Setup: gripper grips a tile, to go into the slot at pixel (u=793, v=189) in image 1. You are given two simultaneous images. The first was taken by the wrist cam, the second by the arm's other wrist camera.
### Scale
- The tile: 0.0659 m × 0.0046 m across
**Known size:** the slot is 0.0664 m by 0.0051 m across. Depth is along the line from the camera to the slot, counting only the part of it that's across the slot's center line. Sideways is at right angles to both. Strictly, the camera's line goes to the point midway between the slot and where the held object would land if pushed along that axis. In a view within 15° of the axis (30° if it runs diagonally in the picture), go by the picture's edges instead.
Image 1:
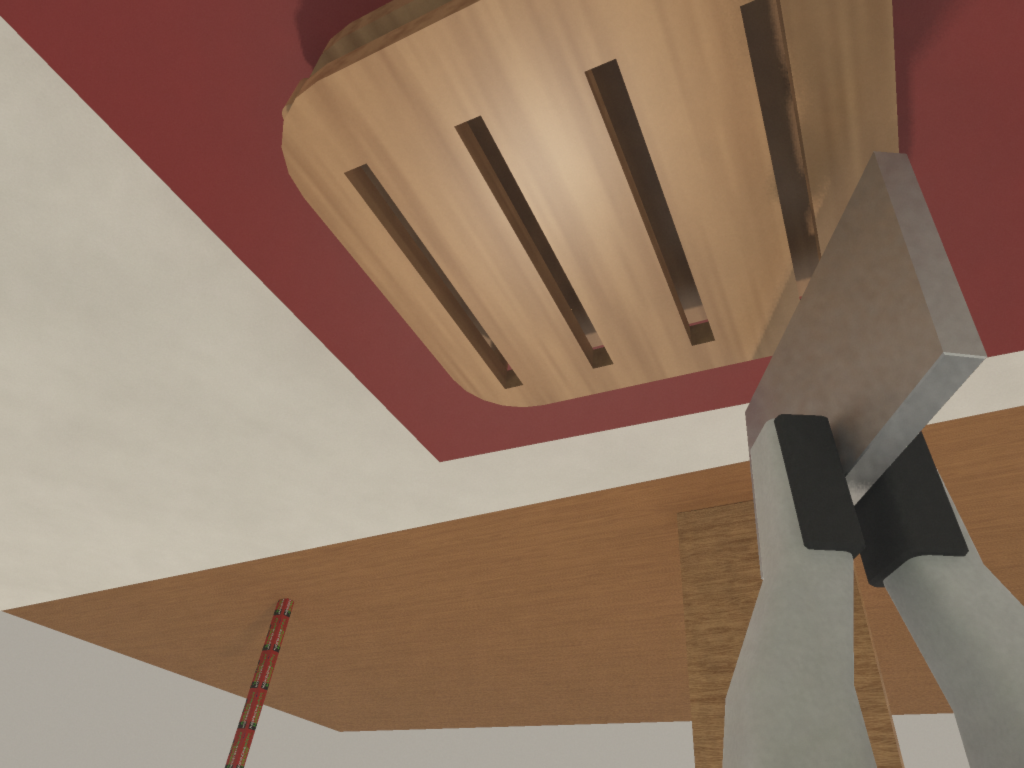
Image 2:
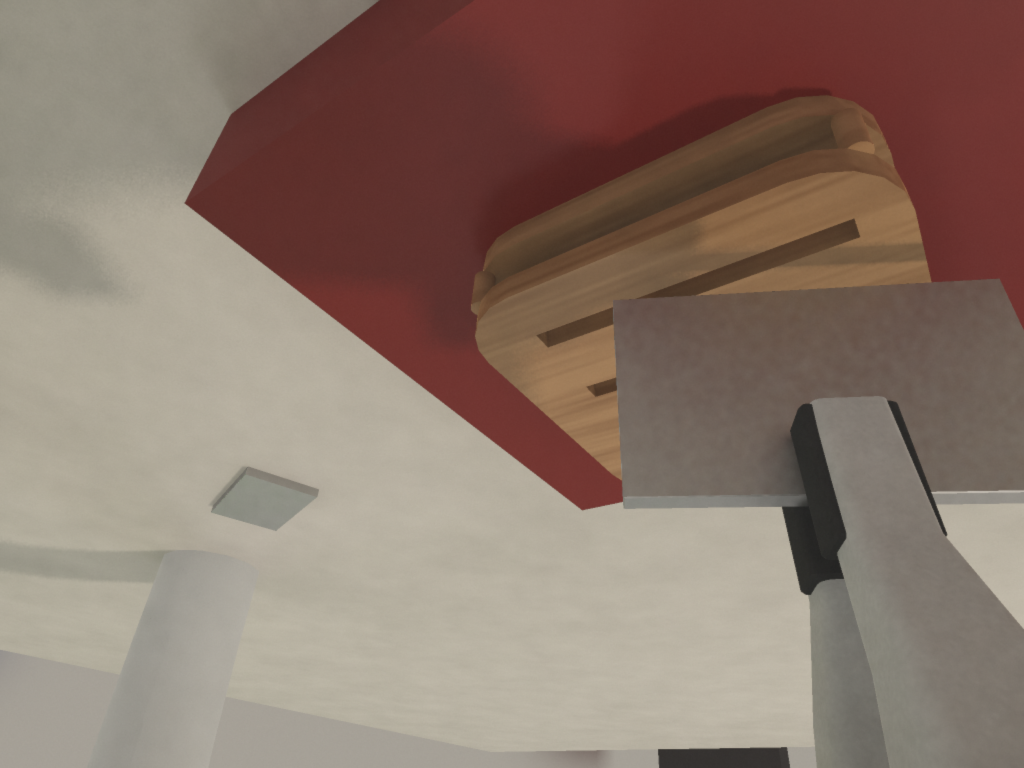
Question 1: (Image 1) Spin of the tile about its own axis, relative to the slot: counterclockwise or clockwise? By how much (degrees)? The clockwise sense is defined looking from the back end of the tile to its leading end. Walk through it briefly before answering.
Across its leading end, its midline runs from [795, 308] to [821, 311]
Matched to the slot, that would run from [794, 312] to [821, 307]
So it's rolled about 26° clockwise
Answer: 26° clockwise
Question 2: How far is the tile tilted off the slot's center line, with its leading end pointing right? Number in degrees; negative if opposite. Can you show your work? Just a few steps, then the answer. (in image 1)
Leading end at [808, 309]
20 mm back along its center line: [824, 395]
If it were straight, that would be at [831, 394]
The difference has a component of 6.4 px left
At about 6.59 px/mm, that's 6.4 / 6.59 = 1.0 mm
Its back end leans asin(1.0 / 20) = 3° that way, so its leading end points right
Answer: 3
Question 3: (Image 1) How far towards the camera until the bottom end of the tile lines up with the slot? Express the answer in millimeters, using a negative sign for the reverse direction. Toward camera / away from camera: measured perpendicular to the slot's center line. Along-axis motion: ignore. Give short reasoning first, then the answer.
Image 1: leading end at [808, 309], slot at [793, 189]
Image 2: leading end at [795, 297], slot at [680, 291]
Let g be the gap along the axis, d the offset away from image 1's camera, and s the offset to the right in image 1
s ≈ -3.0 mm
In image 1 it looks 21.8 mm out along the axis: 0.61 g + 0.79 d + 0.02 s = 21.8
In image 2 it looks 3.9 mm out along the axis: 0.74 g - 0.25 d - 0.63 s = 3.9
Solving: g = 9.6 mm, d = 20.3 mm
Answer: 20.3
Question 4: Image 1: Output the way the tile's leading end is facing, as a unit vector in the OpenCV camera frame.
[0.14, -0.78, 0.61]
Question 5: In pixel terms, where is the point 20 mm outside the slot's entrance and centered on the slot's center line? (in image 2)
[689, 370]
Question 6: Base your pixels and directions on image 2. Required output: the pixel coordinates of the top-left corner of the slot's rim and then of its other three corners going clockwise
[536, 335], [854, 218], [860, 237], [547, 347]
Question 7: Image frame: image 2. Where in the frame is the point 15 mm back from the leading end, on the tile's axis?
[812, 365]
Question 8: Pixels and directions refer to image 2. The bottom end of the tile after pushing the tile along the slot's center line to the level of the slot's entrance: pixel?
[786, 260]
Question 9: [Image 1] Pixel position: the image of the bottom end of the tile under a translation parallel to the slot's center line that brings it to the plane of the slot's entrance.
[799, 275]
